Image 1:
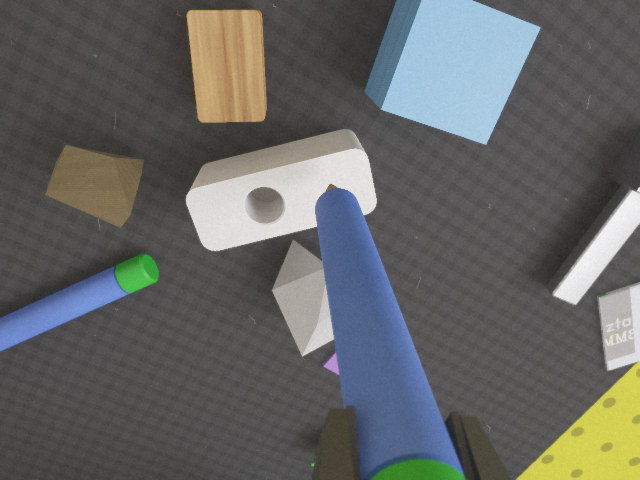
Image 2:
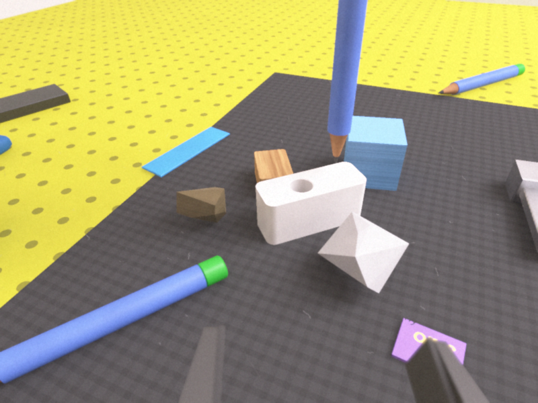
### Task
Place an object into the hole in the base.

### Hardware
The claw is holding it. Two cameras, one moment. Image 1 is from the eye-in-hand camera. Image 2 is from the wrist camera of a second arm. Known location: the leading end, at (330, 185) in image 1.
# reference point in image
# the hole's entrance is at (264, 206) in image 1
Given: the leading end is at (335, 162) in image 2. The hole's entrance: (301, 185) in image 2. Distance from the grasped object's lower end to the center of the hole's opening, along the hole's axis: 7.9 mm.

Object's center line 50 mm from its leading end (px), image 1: (345, 241)
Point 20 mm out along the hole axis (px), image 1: (262, 226)
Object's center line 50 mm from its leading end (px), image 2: (343, 92)
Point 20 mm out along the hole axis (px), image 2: (302, 159)
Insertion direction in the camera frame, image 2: [0.02, 0.78, 0.63]
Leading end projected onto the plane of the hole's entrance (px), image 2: (334, 172)
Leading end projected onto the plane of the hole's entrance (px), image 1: (329, 178)
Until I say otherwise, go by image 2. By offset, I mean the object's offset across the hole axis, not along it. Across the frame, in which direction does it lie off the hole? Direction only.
right
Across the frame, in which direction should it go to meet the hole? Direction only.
left
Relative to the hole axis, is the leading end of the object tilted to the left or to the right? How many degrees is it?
0°
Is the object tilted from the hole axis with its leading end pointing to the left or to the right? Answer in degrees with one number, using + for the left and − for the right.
0
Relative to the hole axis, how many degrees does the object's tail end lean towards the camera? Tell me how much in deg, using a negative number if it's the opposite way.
0
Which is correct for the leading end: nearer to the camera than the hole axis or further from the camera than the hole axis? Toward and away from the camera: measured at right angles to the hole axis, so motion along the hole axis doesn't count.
Further
